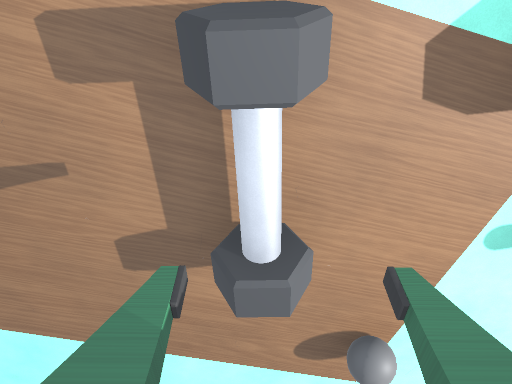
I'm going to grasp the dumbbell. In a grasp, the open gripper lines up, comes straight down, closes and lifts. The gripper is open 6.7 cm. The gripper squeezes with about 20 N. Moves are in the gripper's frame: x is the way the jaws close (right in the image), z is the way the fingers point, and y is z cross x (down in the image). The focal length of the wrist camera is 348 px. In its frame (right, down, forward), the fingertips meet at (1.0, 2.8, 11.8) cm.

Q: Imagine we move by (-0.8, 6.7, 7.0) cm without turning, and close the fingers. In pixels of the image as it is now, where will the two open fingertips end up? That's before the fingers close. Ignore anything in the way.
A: (205, 260) and (314, 261)

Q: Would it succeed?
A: No.

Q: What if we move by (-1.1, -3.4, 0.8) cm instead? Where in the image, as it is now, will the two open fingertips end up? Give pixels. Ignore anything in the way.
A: (144, 174) and (364, 175)

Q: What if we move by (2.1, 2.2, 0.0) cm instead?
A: (249, 312) and (428, 314)

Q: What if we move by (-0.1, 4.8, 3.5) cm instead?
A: (207, 284) and (340, 285)

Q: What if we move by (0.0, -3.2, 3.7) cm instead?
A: (194, 138) and (373, 138)

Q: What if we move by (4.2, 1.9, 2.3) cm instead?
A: (301, 262) and (458, 263)

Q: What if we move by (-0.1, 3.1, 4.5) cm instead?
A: (207, 246) and (342, 247)

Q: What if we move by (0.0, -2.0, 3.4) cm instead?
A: (196, 169) and (369, 170)

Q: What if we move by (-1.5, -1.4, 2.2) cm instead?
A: (150, 199) and (332, 200)
